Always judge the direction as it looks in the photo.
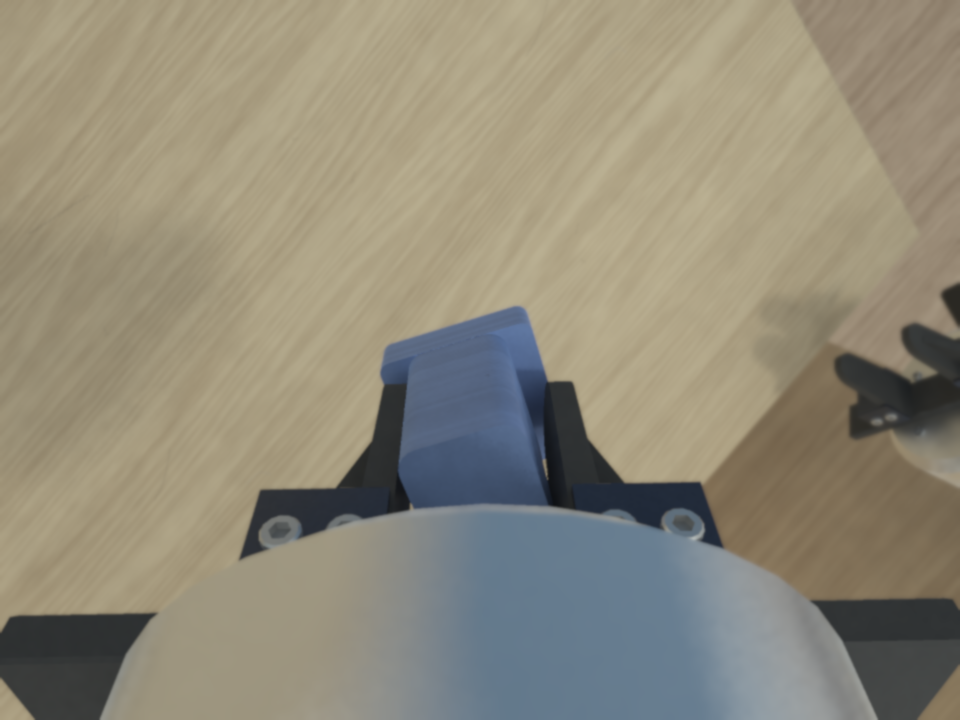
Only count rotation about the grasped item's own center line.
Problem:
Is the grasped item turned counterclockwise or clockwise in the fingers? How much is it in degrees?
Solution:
counterclockwise, 16.5 degrees
